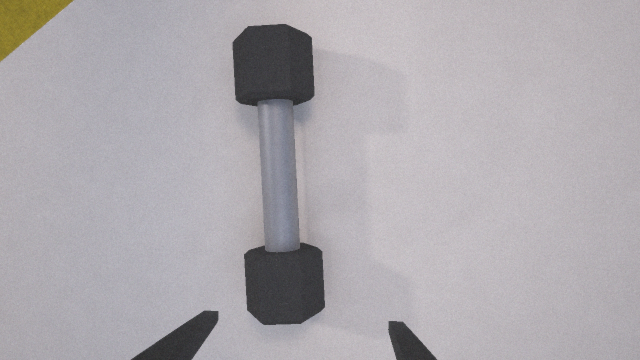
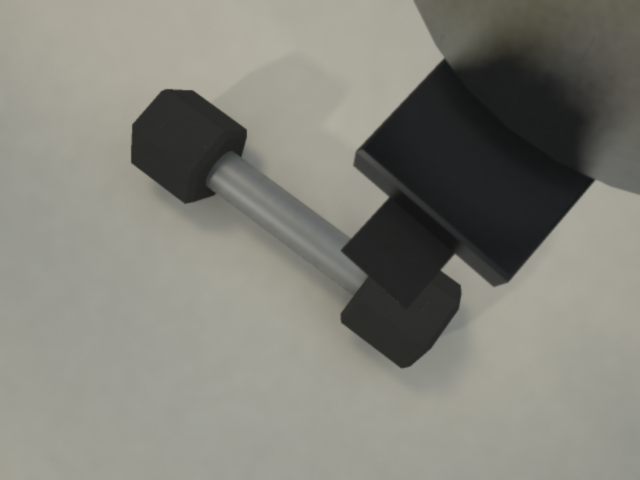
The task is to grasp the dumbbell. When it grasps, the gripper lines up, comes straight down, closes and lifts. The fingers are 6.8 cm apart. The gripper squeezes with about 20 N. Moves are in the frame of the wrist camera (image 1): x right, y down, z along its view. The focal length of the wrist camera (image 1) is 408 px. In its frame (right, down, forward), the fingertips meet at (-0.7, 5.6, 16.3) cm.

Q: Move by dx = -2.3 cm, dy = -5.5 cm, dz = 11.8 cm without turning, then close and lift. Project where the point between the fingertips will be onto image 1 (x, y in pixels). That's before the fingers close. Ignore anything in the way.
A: (276, 181)

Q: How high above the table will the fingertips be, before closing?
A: 2.1 cm

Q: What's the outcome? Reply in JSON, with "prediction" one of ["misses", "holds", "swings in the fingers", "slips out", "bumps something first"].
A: {"prediction": "holds"}

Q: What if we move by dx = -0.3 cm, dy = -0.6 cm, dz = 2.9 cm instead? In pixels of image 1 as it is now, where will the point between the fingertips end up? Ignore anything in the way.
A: (299, 286)

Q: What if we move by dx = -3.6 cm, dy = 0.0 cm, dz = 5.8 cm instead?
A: (240, 283)

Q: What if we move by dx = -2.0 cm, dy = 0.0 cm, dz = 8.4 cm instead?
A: (275, 272)

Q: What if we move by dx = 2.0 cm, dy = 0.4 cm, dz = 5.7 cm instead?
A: (344, 291)
